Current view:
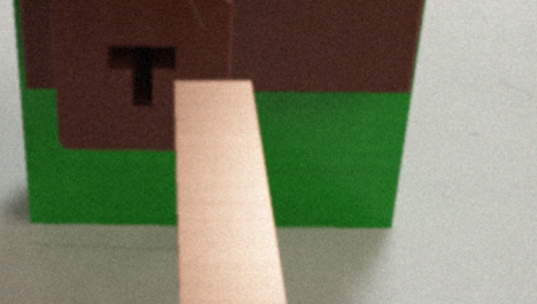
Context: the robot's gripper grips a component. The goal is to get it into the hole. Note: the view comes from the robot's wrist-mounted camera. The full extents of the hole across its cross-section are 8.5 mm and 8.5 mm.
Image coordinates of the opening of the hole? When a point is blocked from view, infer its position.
[142, 76]
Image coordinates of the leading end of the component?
[211, 107]
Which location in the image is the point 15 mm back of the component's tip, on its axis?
[219, 212]
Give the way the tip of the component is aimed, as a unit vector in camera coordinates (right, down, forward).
[0.00, -0.57, 0.82]
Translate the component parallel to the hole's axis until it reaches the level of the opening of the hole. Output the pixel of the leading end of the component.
[207, 67]
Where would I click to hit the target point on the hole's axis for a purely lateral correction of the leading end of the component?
[138, 116]
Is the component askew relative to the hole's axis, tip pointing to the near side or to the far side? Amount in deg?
12° to the near side
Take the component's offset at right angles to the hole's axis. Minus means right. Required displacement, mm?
8.2 mm
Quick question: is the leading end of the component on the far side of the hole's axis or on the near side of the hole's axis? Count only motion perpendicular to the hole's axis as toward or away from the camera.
near side
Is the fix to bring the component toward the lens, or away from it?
Away from the lens, 1.3 mm.
